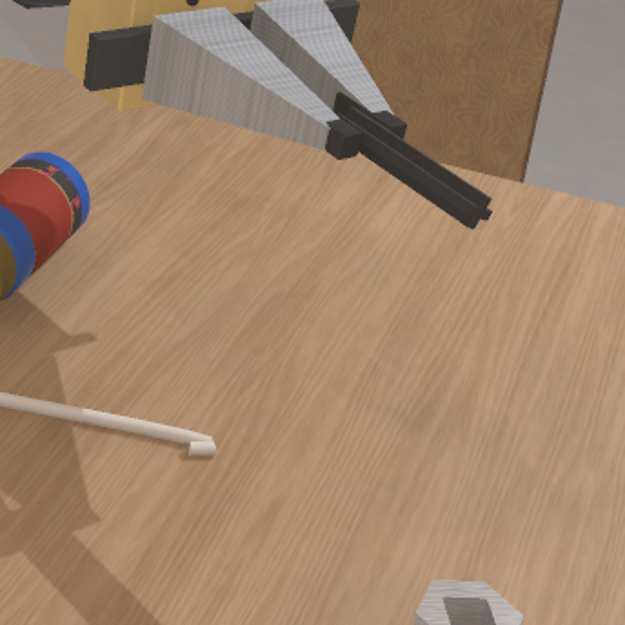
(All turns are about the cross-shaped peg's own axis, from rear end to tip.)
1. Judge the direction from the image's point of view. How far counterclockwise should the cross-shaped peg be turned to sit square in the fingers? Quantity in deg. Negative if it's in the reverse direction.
23.6
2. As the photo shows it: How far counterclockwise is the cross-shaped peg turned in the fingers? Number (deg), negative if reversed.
-23.6
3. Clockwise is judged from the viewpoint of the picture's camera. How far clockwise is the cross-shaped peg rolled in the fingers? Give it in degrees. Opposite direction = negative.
23.6
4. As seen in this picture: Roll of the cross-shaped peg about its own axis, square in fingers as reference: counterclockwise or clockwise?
clockwise
